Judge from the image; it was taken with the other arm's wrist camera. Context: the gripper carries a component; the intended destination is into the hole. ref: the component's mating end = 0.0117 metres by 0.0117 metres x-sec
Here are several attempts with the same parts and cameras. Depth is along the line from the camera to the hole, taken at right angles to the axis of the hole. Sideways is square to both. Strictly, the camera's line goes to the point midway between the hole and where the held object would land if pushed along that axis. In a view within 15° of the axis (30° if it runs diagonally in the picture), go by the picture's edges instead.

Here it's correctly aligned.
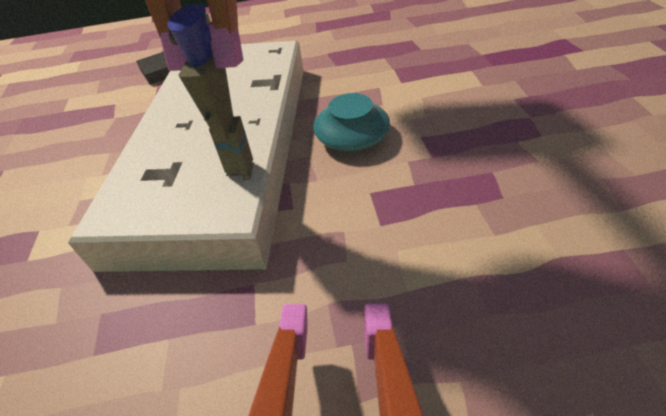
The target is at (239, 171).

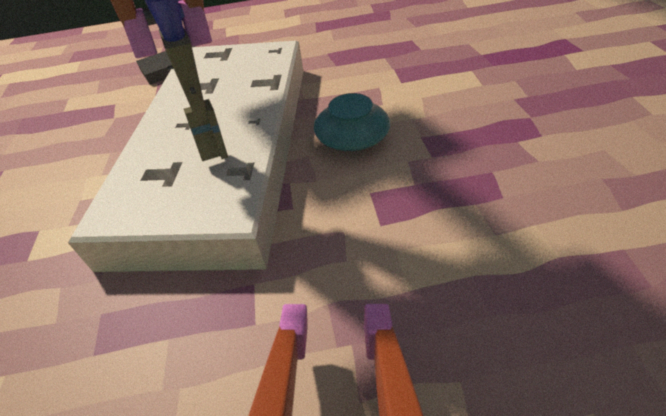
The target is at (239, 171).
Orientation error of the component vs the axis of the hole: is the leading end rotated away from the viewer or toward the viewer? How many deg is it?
6 degrees toward
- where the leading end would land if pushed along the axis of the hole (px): (216, 162)
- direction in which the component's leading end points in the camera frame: [0.09, 0.76, 0.64]
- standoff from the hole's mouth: 4.6 mm

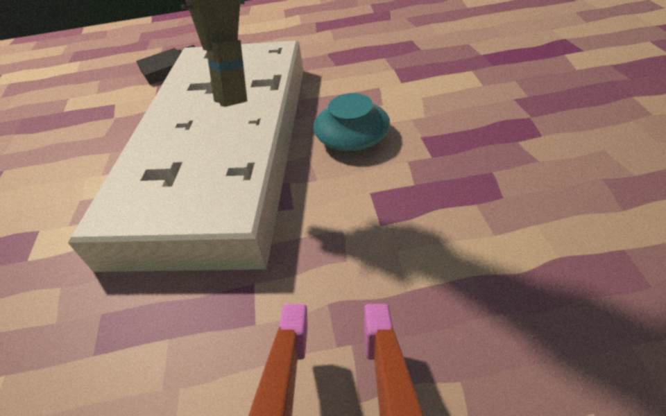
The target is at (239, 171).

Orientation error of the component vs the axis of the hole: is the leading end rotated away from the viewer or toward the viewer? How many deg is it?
18 degrees toward
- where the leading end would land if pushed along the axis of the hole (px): (245, 158)
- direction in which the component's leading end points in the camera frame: [0.02, 0.89, 0.45]
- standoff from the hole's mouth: 30.4 mm

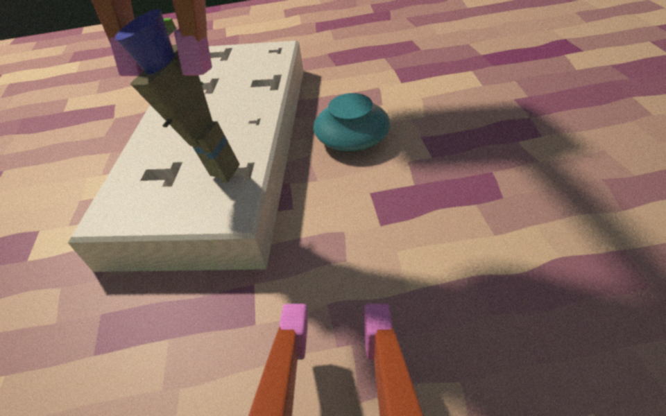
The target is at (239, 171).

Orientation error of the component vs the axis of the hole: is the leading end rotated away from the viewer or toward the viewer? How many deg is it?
4 degrees toward
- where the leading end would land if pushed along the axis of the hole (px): (225, 176)
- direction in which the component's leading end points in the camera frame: [0.23, 0.67, 0.70]
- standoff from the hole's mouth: 2.1 mm

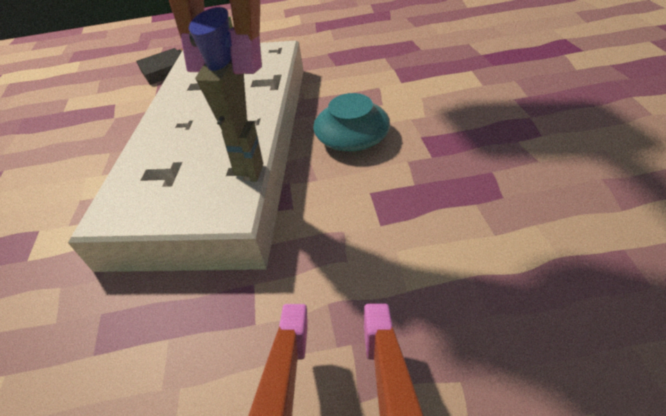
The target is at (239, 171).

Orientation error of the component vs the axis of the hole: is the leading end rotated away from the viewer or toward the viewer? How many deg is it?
1 degree away
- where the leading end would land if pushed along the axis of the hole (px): (248, 173)
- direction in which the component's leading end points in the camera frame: [0.04, 0.69, 0.73]
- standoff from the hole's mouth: 0.4 mm

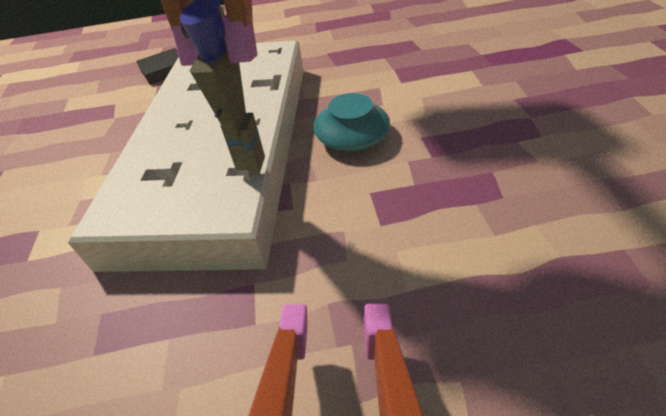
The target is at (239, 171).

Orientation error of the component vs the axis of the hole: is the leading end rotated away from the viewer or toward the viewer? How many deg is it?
1 degree away
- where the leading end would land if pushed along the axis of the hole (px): (252, 173)
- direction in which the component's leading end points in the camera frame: [0.09, 0.67, 0.74]
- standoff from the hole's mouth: 4.5 mm

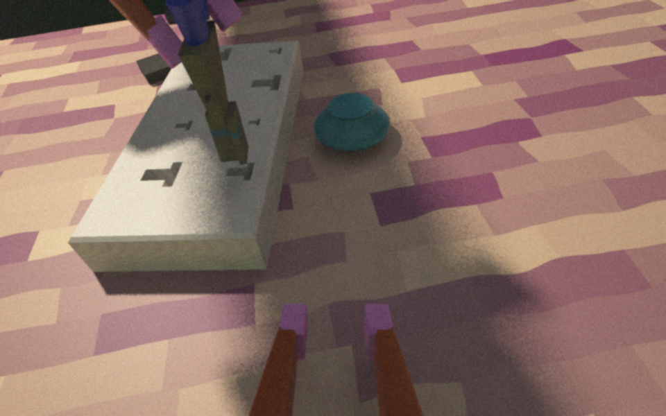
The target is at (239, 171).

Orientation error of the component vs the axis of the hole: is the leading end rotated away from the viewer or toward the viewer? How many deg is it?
0 degrees
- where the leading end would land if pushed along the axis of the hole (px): (239, 171)
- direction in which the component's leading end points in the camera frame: [0.07, 0.69, 0.72]
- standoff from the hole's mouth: 8.4 mm
